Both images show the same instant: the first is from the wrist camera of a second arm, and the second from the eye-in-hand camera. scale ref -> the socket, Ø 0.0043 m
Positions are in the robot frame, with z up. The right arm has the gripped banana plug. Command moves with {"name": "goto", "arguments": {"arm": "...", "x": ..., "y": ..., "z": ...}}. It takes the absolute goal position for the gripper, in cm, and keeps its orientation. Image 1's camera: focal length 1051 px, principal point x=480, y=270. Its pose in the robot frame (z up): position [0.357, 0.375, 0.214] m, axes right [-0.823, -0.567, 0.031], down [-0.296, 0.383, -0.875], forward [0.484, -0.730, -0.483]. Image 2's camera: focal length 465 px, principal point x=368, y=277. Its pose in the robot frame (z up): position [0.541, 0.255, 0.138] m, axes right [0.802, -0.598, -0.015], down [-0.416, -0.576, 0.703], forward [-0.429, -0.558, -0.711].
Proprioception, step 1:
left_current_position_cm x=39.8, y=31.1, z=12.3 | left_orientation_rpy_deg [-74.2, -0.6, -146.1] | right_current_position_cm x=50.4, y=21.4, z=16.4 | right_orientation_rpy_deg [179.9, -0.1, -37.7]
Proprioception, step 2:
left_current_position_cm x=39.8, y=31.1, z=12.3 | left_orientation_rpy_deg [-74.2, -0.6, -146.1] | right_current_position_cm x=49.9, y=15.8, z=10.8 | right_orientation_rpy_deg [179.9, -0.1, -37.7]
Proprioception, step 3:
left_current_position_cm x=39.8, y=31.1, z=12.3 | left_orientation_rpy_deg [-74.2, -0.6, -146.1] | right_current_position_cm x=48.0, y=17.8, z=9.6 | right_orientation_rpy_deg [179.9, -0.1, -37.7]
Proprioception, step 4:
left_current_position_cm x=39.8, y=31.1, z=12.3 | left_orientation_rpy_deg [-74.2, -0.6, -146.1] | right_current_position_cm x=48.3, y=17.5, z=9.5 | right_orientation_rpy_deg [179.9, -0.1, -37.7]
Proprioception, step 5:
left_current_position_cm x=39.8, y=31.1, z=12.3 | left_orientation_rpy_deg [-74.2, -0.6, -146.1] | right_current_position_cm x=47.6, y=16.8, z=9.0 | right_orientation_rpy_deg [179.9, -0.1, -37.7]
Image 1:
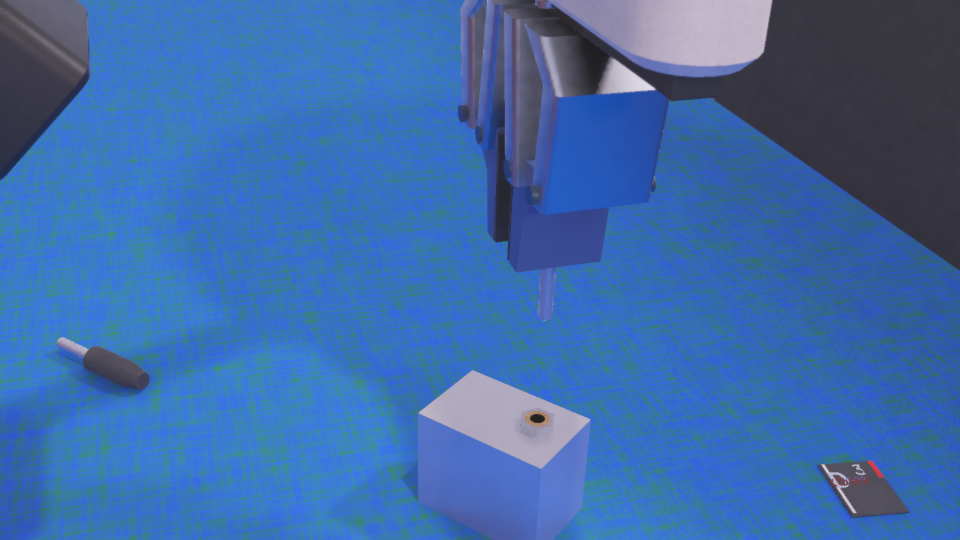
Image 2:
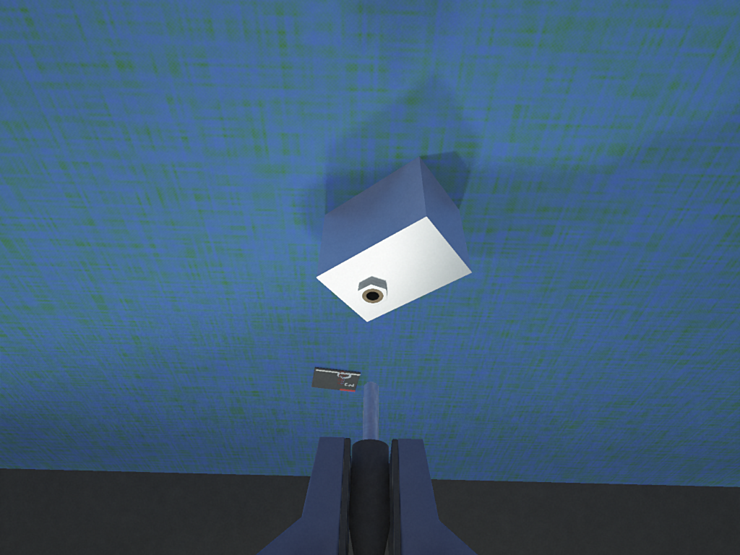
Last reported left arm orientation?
[-74.2, -0.6, -146.1]
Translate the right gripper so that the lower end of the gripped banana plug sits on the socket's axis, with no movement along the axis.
{"name": "goto", "arguments": {"arm": "right", "x": 47.6, "y": 16.8, "z": 9.0}}
